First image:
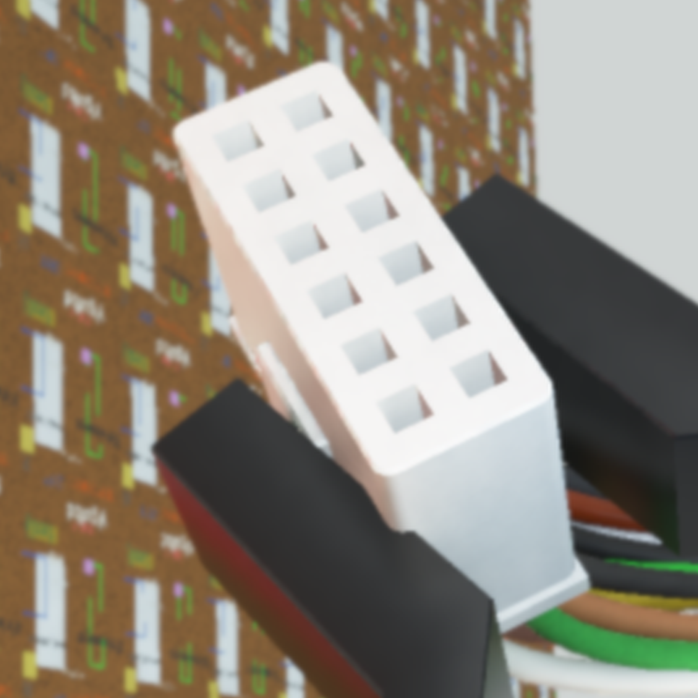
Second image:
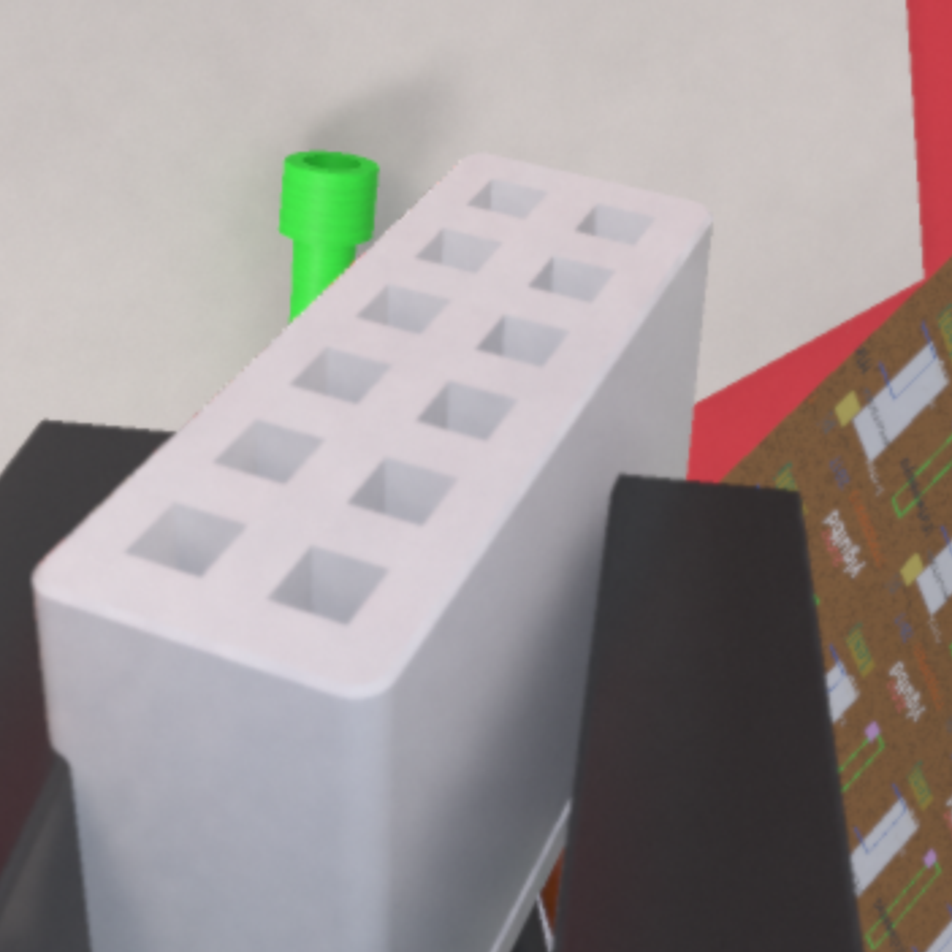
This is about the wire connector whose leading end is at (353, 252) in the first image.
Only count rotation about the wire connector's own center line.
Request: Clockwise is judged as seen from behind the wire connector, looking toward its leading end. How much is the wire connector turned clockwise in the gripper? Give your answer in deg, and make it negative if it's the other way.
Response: -16
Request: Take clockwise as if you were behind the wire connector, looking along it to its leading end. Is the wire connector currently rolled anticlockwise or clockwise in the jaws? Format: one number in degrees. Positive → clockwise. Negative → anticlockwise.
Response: -16
